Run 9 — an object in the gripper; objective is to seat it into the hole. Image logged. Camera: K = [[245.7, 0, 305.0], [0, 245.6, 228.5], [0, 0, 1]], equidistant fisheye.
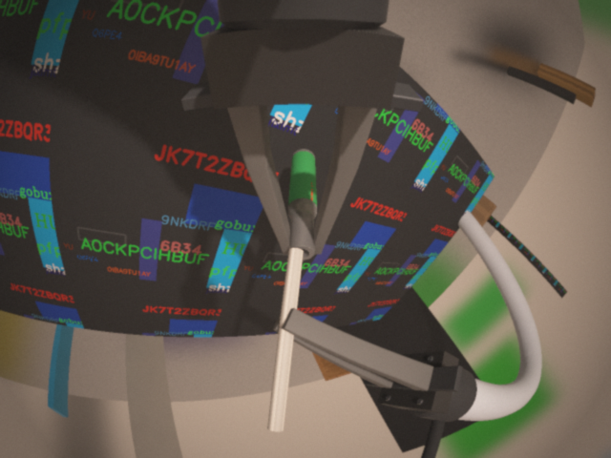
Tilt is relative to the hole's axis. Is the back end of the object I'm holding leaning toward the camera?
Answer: No.
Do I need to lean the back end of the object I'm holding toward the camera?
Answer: Yes.
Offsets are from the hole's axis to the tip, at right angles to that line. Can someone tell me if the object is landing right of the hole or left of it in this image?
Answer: It's landing left of it.
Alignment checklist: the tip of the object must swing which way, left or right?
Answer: left
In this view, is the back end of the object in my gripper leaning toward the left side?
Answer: Yes
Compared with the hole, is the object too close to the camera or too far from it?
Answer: Too close
